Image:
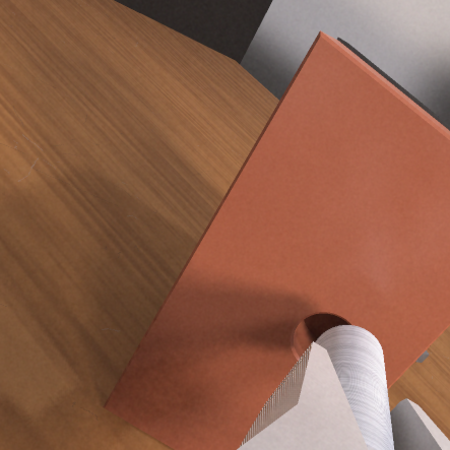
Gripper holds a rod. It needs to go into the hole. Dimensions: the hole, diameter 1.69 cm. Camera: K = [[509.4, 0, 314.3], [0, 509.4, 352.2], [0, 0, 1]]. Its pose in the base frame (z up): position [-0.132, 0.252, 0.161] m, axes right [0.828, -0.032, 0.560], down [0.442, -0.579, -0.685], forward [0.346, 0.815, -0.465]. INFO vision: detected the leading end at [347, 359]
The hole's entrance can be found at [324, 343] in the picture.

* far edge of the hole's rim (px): [319, 370]
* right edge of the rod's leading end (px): [382, 365]
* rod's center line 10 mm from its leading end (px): [346, 378]
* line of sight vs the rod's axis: 24°
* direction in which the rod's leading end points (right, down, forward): [0.08, -0.39, 0.92]
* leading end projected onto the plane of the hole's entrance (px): [351, 327]
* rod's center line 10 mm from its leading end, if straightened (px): [343, 382]

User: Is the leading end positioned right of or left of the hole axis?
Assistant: right

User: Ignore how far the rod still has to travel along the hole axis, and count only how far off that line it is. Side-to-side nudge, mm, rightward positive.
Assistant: -6 mm

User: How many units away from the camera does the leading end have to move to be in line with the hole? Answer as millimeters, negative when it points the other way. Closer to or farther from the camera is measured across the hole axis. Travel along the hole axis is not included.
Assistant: 6

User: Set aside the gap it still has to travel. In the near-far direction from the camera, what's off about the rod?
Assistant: It's too near the camera.

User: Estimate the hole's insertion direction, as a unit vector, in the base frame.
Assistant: [0.19, 0.98, 0.00]

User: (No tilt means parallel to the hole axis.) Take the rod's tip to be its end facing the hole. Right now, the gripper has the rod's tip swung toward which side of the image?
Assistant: Left

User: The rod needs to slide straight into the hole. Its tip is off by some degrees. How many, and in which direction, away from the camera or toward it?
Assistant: 6 degrees, away from the camera.

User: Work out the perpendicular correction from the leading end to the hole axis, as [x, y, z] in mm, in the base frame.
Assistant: [-2.8, 0.5, -8.3]
